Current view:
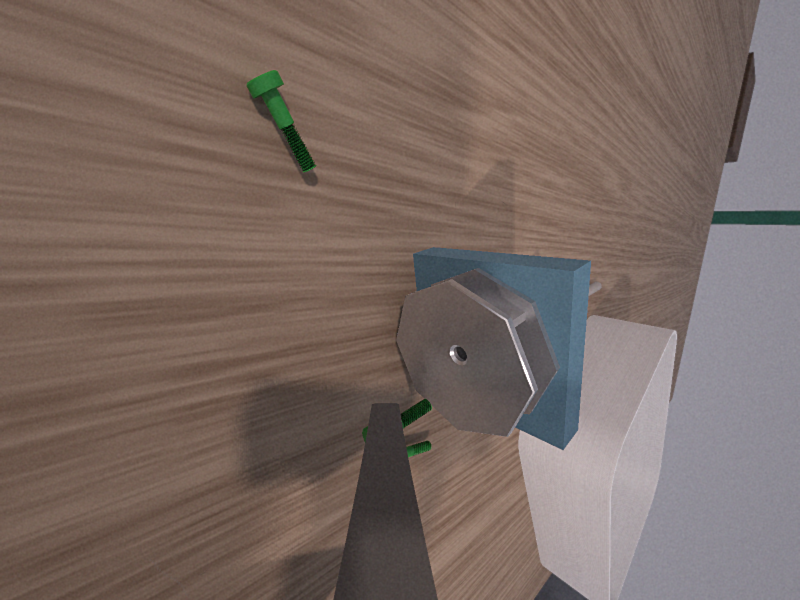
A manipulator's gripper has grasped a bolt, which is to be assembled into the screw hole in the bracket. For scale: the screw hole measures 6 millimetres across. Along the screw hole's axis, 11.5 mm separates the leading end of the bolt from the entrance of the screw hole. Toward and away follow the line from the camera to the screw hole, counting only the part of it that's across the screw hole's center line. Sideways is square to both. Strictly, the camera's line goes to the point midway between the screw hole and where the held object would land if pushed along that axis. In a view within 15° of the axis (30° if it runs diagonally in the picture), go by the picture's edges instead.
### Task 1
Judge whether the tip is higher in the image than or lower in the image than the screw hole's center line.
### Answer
lower
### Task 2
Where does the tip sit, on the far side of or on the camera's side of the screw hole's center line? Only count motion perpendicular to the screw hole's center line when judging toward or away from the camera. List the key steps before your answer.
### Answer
Tip at (427, 404), screw hole at (458, 355)
Gap along the axis ≈ 11.5 mm
Pushed straight in, it lands at (447, 389)
Its miss has a component of 28.8 px away from the camera
Scale that way ≈ 1.7 px/mm
Offset = 28.8 / 1.7 = 16.9 mm
Answer: far side
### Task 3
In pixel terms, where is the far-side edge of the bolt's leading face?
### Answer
(425, 405)
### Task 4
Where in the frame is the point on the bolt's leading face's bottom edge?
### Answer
(431, 410)
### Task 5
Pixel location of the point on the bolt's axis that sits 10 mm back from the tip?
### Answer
(406, 417)
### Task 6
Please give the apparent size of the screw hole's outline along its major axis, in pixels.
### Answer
17 px
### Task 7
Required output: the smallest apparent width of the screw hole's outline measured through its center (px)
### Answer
11 px
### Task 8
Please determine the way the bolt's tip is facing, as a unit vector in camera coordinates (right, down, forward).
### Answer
[0.79, -0.33, 0.51]
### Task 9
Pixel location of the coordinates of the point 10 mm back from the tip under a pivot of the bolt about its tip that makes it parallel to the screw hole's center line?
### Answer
(408, 418)
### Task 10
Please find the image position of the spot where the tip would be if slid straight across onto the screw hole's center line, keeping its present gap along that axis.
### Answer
(437, 368)
